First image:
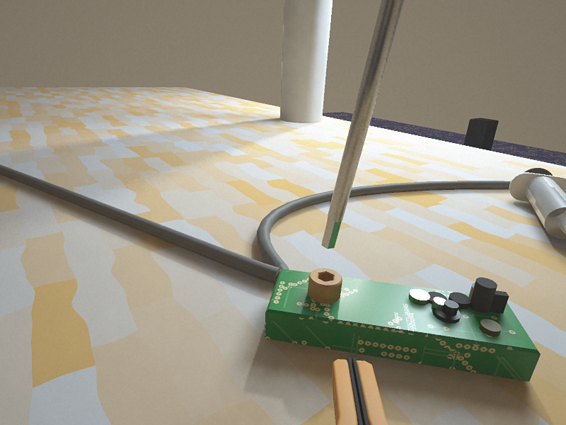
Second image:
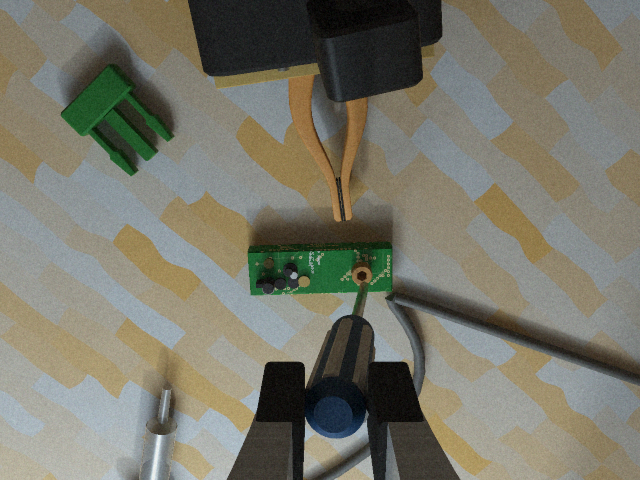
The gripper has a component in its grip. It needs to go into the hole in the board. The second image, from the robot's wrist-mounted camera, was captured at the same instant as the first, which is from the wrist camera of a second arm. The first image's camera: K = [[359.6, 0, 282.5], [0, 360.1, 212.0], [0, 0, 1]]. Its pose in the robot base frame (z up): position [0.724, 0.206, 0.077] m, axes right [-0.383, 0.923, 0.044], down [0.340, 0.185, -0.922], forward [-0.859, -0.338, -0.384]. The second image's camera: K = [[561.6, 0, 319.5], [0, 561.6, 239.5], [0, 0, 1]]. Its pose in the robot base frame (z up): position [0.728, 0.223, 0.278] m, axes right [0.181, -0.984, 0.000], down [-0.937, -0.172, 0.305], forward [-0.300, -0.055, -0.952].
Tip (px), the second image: (364, 285)
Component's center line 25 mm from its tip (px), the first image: (347, 170)
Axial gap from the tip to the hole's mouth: 10.1 mm
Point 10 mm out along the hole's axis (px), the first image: (328, 247)
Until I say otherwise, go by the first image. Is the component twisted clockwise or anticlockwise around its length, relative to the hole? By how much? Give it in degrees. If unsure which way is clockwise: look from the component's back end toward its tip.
Unclear from this view: probably between 22° clockwise and 7° anticlockwise. A closer look or another angle would help.
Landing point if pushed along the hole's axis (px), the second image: (362, 277)
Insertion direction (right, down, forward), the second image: [0.00, -0.30, 0.95]
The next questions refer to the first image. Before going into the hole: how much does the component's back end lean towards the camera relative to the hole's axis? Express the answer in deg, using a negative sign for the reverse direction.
10
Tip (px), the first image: (327, 245)
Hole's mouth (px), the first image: (325, 276)
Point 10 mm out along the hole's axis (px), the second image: (363, 283)
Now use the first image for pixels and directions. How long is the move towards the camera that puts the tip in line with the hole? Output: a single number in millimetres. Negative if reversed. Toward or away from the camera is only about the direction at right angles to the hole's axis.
1.1
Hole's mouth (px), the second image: (362, 275)
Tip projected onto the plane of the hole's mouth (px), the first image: (324, 274)
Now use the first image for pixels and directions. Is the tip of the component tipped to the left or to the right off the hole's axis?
Left
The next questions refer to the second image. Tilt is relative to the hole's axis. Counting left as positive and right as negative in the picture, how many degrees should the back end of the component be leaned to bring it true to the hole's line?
-6°
